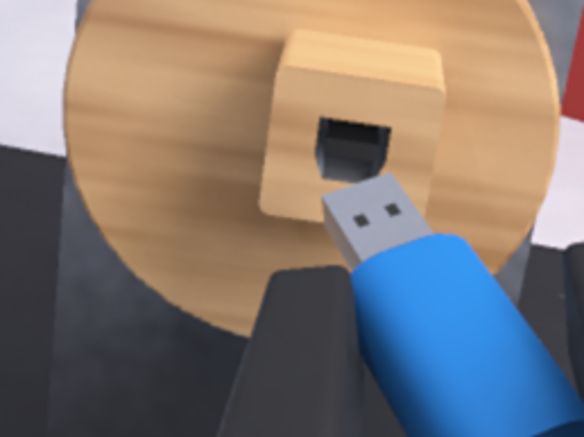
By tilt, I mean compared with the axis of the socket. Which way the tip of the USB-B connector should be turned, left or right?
It should be turned to the right.
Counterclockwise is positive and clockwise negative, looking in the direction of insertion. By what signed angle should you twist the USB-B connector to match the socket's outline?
-15°
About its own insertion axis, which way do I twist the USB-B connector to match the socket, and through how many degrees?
Clockwise, through 15 degrees.
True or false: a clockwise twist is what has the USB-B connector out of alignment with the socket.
False
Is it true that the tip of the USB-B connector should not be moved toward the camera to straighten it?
Yes
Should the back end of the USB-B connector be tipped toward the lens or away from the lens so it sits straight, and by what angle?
Toward the lens, 14°
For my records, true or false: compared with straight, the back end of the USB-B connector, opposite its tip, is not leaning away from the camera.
False
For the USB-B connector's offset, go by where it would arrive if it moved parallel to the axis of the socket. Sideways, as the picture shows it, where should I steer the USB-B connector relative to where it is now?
Further left
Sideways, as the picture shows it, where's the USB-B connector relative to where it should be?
Too far right
